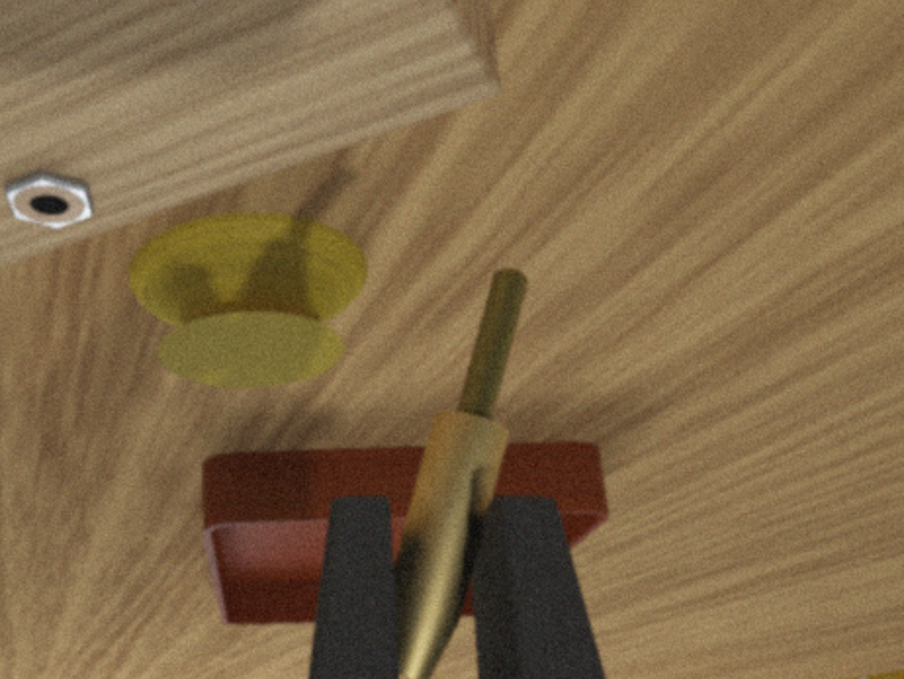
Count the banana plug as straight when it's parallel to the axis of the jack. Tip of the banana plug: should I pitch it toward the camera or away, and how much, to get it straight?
Away, 9°
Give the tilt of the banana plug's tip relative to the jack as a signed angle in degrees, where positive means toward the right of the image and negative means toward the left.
+19°
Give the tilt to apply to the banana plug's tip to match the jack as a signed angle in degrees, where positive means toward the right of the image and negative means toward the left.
-19°
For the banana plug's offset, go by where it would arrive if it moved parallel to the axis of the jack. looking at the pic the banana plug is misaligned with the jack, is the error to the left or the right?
to the right
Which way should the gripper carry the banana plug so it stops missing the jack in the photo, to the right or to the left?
It should carry it to the left.
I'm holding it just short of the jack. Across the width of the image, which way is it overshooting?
To the right.
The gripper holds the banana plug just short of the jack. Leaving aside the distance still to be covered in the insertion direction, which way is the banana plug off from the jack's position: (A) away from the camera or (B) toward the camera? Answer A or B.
A
